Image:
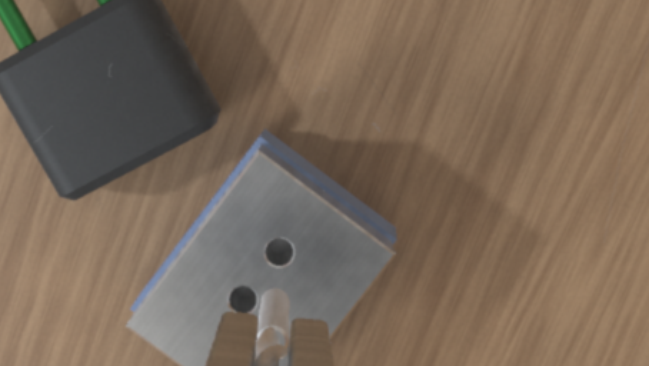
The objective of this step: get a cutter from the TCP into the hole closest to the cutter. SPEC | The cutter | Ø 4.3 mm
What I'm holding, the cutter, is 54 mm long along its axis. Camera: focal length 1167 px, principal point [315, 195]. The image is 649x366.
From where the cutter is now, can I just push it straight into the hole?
Yes. It's lined up and straight, so guide it straight in.

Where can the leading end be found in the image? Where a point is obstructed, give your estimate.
[275, 301]

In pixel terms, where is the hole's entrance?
[279, 252]

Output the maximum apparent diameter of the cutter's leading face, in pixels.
23

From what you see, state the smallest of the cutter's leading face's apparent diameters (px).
22

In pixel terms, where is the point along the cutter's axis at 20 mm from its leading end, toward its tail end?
[272, 333]

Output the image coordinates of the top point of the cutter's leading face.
[275, 290]

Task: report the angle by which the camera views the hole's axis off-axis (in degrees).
10.2

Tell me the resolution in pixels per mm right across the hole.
5.3

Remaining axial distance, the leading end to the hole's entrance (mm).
Hard to tell when looking along the axis: probably 31 to 54 mm. A side view would help.

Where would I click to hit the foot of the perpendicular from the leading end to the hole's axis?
[274, 301]

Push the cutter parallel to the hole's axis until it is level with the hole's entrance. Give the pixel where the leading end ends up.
[279, 252]
